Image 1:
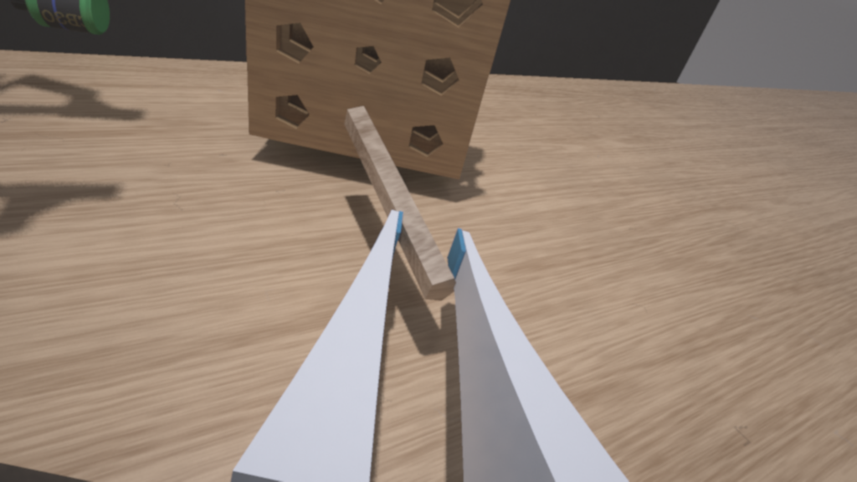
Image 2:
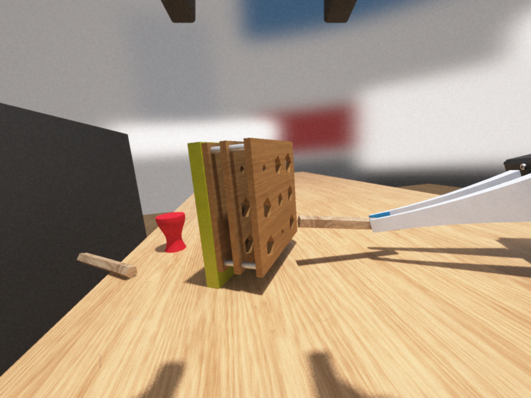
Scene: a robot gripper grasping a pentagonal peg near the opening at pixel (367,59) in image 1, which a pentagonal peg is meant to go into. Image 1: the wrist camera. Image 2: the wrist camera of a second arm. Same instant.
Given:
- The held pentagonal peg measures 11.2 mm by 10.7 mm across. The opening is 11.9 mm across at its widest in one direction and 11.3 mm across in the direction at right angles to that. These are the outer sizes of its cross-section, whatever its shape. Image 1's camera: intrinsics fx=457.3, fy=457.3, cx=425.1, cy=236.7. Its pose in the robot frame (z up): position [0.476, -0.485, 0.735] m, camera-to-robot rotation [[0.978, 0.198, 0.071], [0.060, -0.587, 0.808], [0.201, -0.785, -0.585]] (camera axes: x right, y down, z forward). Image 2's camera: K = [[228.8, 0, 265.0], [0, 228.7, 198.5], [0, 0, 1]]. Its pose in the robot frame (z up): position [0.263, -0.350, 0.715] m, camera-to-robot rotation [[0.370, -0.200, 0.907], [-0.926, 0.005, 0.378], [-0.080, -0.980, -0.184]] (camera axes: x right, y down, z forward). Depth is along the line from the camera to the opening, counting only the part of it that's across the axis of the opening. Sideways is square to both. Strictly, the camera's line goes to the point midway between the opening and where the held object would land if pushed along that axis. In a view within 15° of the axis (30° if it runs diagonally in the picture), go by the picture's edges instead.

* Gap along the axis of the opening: 15.5 mm
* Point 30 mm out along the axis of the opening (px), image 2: (314, 199)
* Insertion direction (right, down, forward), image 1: [0.06, -0.59, 0.81]
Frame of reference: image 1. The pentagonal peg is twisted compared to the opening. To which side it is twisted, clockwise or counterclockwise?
Clockwise
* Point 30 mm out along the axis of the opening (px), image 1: (353, 81)
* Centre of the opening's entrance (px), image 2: (280, 199)
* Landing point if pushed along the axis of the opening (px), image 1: (363, 104)
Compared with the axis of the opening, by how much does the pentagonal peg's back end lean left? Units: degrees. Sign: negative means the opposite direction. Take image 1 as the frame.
-29
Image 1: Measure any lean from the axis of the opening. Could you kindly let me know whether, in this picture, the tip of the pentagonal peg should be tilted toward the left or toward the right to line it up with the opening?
The tip should be tilted toward the right.
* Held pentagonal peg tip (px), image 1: (356, 117)
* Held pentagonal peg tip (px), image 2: (298, 221)
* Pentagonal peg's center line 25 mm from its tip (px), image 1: (374, 153)
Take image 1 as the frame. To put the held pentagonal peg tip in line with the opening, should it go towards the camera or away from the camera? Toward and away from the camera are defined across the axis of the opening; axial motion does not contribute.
Towards
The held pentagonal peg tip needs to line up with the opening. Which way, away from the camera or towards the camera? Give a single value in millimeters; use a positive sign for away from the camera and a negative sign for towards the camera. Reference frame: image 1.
-18.5
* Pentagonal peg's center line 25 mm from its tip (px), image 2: (326, 222)
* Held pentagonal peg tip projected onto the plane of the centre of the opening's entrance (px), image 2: (282, 221)
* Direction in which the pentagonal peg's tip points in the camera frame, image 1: [-0.37, -0.72, 0.59]
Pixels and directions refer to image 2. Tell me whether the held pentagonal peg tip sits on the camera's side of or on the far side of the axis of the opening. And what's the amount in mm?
Far side, 5.7 mm
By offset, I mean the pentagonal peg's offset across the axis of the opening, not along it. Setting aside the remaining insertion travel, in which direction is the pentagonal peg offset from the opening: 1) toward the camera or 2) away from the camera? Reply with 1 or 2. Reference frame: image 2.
2
